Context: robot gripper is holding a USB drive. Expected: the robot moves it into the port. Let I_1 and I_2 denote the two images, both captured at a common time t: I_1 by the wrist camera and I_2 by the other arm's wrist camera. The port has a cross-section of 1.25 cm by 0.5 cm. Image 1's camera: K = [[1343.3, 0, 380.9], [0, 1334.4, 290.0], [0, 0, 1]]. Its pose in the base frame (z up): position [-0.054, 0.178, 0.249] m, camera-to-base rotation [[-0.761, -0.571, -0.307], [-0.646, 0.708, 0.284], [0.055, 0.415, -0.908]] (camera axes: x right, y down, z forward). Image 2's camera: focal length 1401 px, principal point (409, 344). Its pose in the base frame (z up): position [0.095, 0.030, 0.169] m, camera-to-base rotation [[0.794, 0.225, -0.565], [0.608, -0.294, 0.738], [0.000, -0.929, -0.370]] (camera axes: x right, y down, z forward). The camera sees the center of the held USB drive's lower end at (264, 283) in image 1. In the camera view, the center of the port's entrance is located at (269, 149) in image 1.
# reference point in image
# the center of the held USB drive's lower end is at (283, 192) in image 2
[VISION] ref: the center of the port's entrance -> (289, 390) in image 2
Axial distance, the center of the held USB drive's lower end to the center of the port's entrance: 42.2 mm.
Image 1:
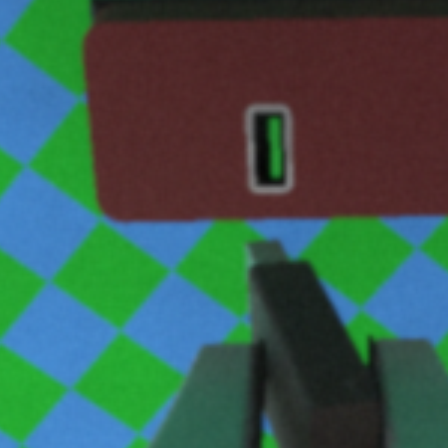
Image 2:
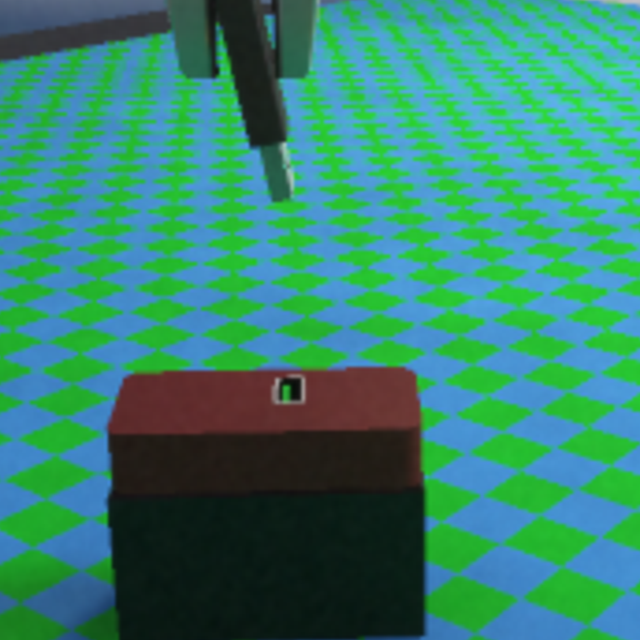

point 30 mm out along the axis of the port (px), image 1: (265, 219)
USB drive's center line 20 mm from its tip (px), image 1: (293, 349)
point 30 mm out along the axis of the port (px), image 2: (285, 255)
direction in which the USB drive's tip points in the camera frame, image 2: [0.19, 0.90, 0.39]
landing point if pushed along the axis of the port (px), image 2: (290, 383)
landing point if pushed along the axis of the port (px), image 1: (270, 173)

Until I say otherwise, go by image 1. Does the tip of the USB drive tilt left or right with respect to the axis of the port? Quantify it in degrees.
11 degrees left

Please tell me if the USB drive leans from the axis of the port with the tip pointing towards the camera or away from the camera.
away

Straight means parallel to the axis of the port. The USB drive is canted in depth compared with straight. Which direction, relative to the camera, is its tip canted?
Away from the camera

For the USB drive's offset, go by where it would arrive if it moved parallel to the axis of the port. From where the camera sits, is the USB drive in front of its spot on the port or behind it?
behind

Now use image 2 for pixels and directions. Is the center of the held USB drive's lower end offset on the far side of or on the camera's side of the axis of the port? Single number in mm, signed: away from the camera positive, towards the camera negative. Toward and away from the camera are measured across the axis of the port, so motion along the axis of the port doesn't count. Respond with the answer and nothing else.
3.9
